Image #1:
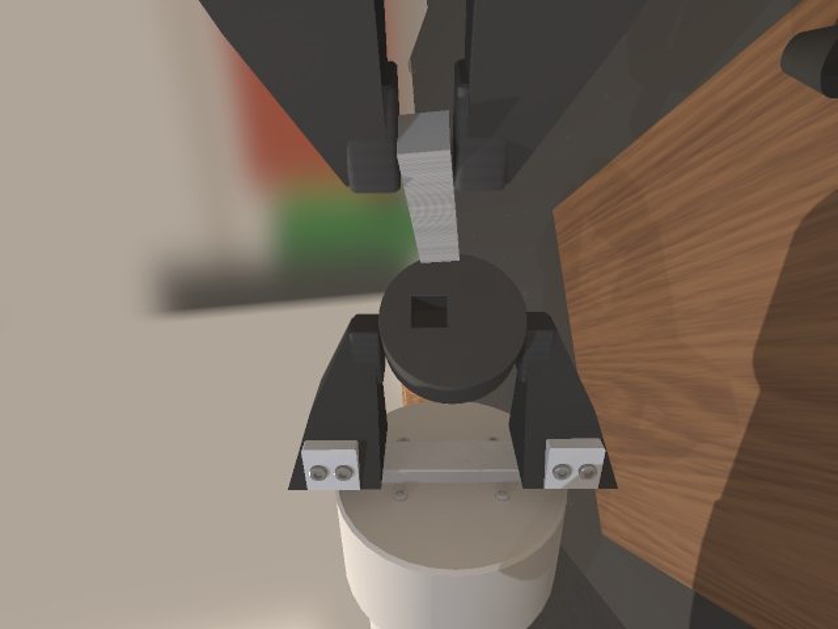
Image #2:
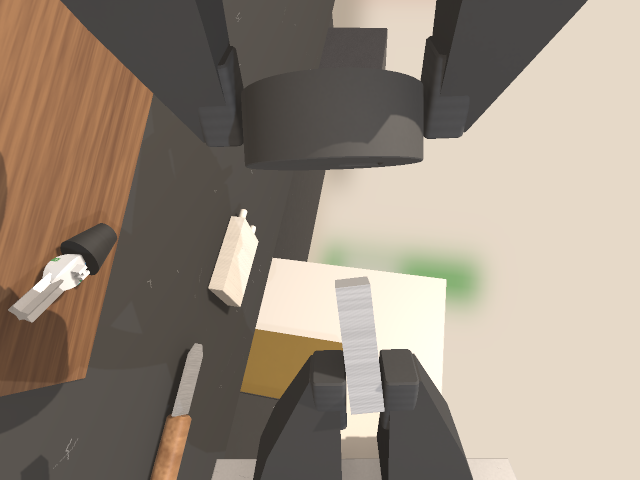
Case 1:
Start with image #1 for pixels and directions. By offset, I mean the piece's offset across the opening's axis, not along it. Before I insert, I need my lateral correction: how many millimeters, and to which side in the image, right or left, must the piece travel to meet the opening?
2.5 mm, left

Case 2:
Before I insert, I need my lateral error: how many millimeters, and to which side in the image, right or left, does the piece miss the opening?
2.5 mm, right

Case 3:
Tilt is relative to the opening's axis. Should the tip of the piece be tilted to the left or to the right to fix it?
The tip should be tilted to the left.

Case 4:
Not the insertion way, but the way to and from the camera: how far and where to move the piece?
2.2 mm closer to the camera
